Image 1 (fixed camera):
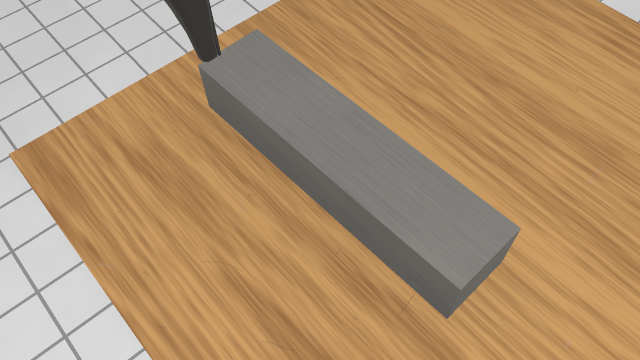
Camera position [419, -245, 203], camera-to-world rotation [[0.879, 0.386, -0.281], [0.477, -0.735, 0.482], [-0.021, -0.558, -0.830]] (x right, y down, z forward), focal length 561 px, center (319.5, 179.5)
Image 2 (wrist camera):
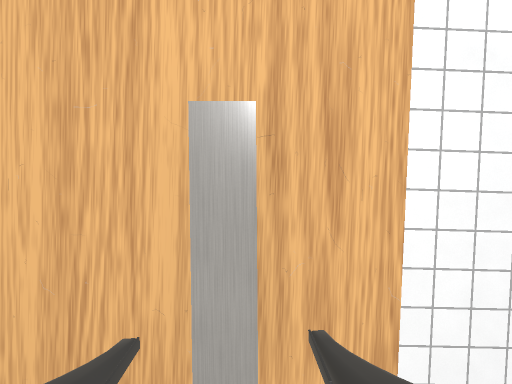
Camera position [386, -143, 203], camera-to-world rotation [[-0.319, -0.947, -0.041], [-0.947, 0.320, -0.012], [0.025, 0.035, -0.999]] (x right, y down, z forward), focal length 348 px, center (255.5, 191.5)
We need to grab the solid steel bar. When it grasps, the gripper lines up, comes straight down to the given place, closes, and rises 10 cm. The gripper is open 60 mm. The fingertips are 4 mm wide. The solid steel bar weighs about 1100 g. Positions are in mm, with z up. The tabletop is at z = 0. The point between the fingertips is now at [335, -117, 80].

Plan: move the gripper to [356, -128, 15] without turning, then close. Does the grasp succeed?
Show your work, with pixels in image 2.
Open fingertips: [184, 242] and [294, 238]
Their height above the table: 15 mm
Way in: clear.
The fingers overlap it by 13 mm from their tips.
Width at the pads: 33 mm
Once gripped, the pads press on it head-on.
Weight: about 1100 g
Center of mass: [225, 241], 2 mm horizontally from the middle of where it's gripped
The pads can hold that.
Answer: Yes.
